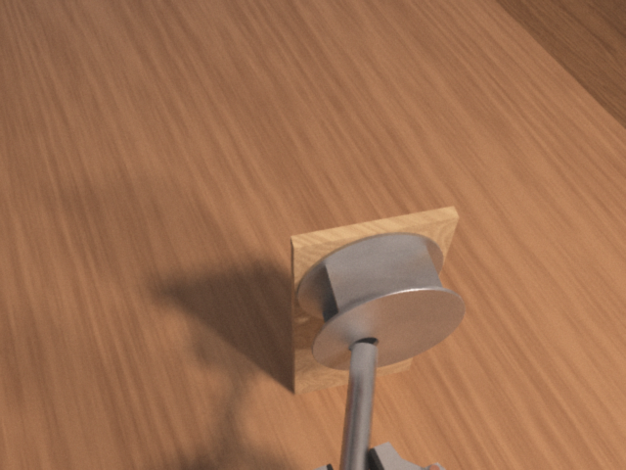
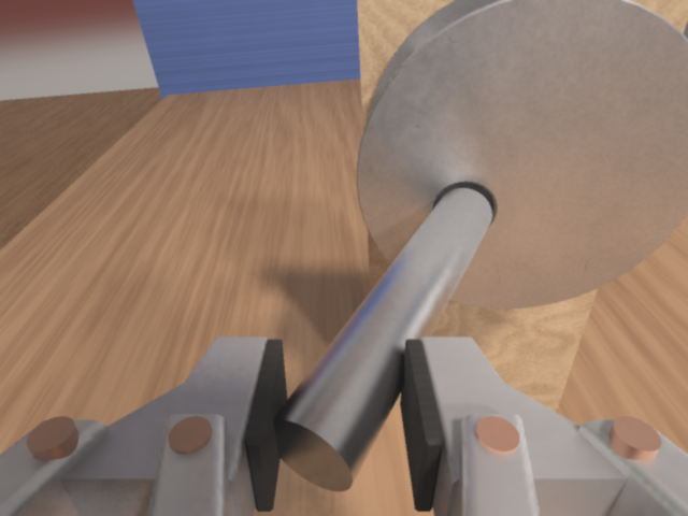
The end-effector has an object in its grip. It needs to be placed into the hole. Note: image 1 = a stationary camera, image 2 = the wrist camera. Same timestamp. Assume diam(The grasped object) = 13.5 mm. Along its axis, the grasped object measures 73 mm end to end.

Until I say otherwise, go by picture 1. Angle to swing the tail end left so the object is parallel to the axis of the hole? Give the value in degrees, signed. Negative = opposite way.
-20
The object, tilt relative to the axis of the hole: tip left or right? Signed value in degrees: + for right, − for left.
20
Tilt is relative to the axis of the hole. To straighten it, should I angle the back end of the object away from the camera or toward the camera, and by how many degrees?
Away from the camera, 5 degrees
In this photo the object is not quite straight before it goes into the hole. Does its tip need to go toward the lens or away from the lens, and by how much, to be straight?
Toward the lens, 5°
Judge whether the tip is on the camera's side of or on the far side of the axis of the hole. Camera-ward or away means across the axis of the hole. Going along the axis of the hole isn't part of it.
camera's side
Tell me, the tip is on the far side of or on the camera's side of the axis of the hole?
camera's side
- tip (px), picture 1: [365, 349]
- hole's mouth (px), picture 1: [363, 345]
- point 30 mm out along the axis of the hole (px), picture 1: [380, 400]
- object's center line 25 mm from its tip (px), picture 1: [360, 395]
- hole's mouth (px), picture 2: [463, 211]
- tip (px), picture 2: [464, 212]
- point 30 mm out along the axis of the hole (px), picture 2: [476, 283]
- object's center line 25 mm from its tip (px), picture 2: [430, 265]
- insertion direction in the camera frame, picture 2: [0.13, -0.57, 0.81]
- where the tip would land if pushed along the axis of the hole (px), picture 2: [463, 207]
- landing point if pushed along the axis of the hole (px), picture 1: [363, 344]
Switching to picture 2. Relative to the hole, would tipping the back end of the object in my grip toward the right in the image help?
Yes
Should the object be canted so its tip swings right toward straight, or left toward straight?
Left
